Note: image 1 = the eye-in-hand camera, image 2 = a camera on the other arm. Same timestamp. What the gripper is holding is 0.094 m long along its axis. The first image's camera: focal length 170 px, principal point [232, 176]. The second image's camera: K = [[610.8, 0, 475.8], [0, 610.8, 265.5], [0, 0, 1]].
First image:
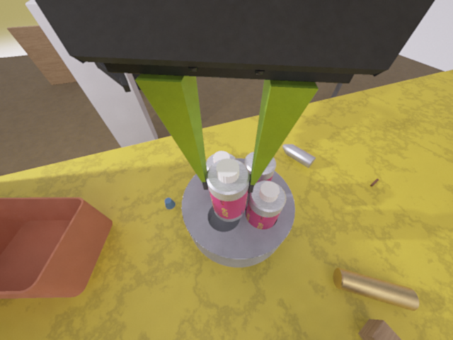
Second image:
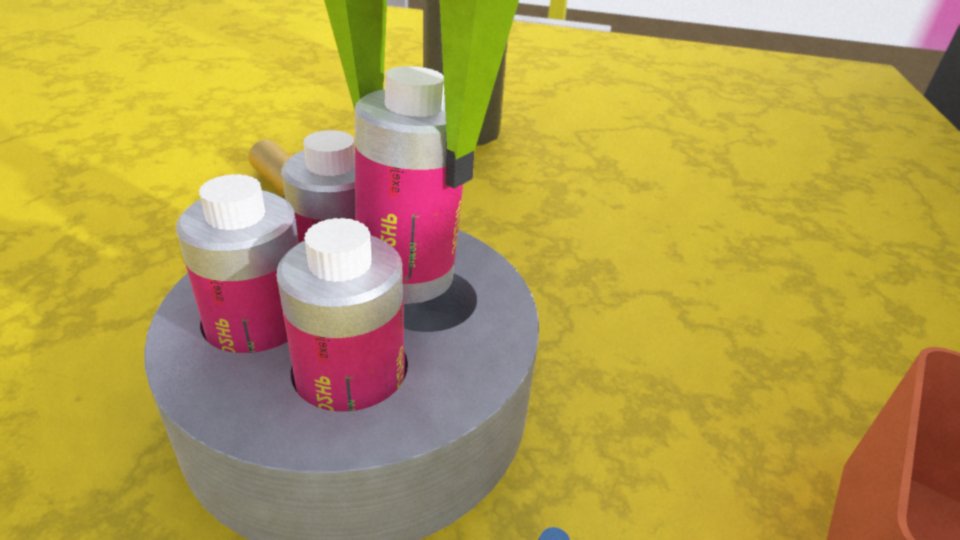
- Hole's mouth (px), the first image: [224, 215]
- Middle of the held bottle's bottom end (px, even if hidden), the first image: [229, 206]
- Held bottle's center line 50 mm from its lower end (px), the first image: [228, 189]
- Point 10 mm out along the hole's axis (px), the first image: [223, 212]
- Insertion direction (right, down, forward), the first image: [-0.02, 0.61, 0.79]
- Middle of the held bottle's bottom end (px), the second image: [404, 276]
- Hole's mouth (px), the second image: [427, 298]
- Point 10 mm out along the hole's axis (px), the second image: [427, 281]
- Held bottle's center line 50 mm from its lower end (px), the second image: [409, 180]
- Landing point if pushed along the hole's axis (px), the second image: [404, 298]
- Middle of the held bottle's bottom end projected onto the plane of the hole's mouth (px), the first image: [229, 211]
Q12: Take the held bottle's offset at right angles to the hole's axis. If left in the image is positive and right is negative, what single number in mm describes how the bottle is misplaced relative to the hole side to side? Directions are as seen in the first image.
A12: -8.2 mm
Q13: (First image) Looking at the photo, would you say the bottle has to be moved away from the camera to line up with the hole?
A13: No
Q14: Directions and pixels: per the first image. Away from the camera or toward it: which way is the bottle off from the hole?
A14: away
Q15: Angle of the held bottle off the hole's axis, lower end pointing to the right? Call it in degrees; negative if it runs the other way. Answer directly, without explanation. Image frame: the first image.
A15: 1
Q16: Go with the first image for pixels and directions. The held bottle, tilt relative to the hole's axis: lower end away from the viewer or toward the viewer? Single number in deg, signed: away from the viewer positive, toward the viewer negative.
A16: 4
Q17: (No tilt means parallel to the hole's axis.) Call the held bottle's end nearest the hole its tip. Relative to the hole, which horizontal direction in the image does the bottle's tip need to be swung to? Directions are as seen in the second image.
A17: Right
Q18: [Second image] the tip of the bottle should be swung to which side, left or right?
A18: right
